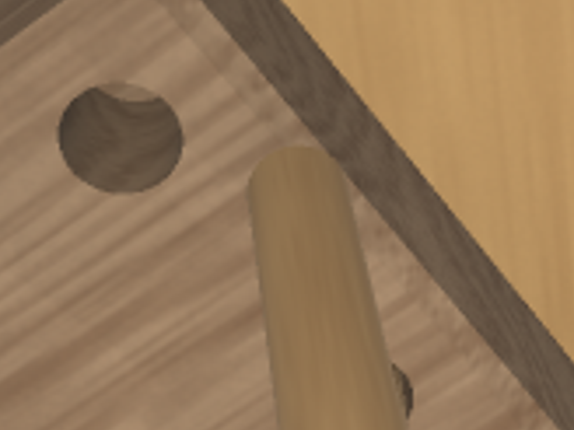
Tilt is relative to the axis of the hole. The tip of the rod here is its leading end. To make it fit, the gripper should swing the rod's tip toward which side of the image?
Right
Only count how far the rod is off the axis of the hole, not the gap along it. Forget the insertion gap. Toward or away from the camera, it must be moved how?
Toward the camera
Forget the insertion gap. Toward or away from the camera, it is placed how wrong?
Too far away from the camera
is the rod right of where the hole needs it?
yes
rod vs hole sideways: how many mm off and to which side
13 mm, right
